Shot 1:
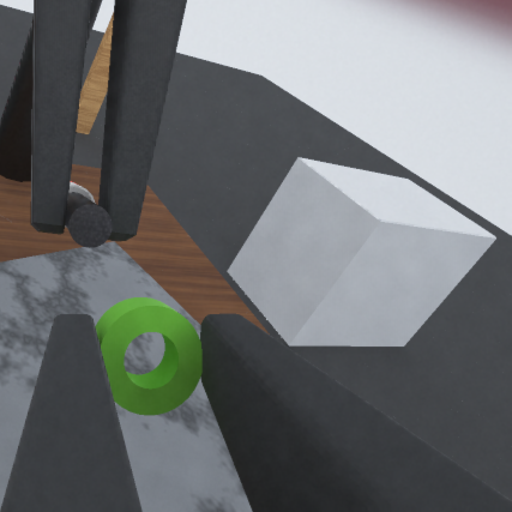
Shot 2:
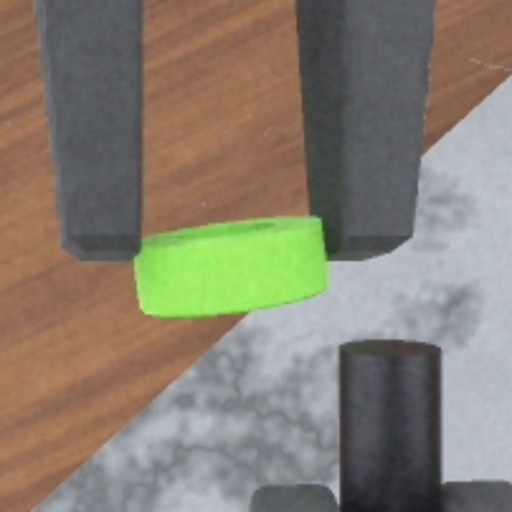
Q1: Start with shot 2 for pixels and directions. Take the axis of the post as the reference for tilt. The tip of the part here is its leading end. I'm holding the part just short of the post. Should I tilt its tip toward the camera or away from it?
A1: Toward the camera.
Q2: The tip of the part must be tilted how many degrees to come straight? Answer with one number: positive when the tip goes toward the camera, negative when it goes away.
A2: +2°
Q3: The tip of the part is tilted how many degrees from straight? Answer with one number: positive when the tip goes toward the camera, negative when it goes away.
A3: -2°
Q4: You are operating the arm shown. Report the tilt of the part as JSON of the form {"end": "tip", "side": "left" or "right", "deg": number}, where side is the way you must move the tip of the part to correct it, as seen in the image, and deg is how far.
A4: {"end": "tip", "side": "left", "deg": 7}
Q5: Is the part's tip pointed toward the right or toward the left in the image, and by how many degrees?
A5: Toward the right, 7°
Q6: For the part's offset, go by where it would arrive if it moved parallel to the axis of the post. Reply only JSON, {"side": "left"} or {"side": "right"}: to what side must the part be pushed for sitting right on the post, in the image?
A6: {"side": "right"}
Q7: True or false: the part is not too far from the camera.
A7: False
